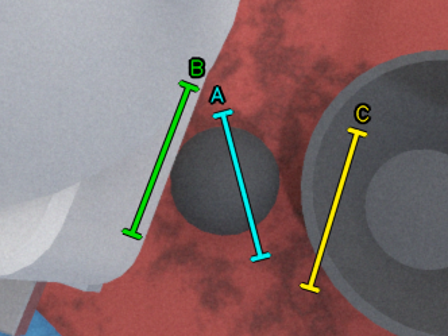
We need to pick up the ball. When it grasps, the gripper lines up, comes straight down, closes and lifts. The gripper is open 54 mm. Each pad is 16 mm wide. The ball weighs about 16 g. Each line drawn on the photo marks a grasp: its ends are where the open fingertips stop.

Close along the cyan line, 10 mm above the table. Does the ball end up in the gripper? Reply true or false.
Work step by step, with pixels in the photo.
Open fingertips: (222, 113) and (260, 257)
Way in: clear.
The fingers overlap it by 27 mm from their tips.
Width at the pads: 36 mm
Once gripped, the pads press on it head-on.
Weight: about 16 g
Center of mass: (225, 181), 5 mm horizontally from the middle of where it's gripped
The pads can hold that.
Answer: true
